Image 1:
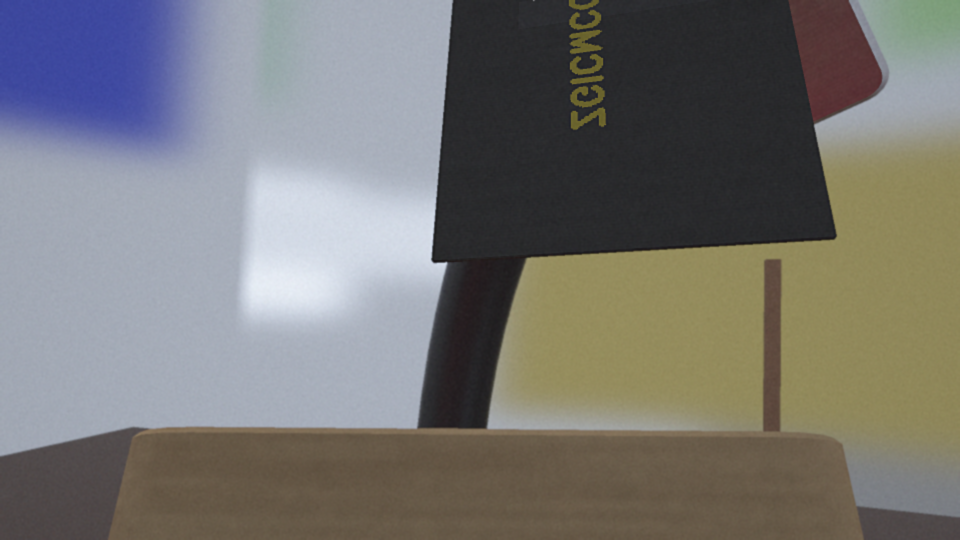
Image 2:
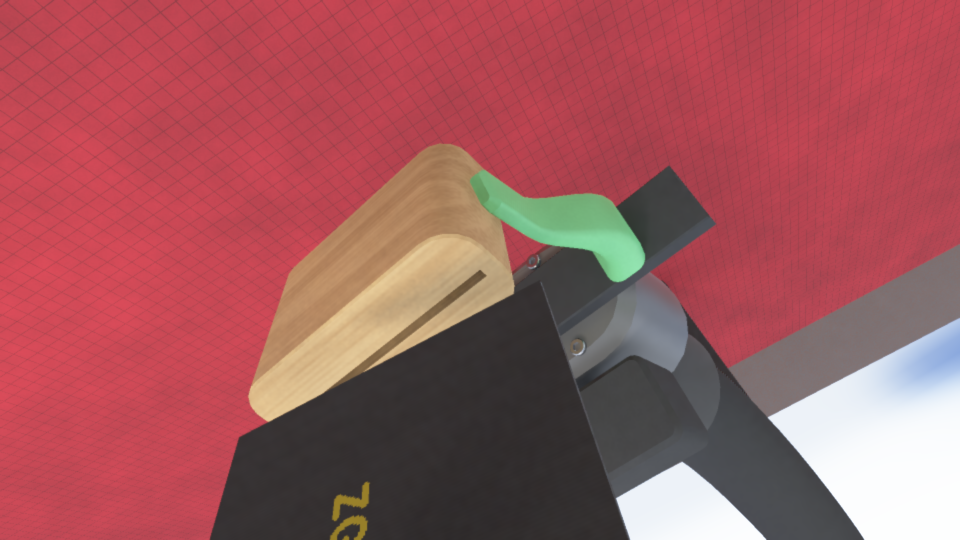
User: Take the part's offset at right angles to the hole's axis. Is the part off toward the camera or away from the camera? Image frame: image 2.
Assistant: toward the camera

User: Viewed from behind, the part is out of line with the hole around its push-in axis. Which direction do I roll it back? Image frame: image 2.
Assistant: Counterclockwise

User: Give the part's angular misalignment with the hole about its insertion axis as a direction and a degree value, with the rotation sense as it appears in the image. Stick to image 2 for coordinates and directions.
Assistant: clockwise 12 deg

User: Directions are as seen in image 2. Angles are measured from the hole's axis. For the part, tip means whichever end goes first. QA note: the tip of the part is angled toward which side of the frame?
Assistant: Left
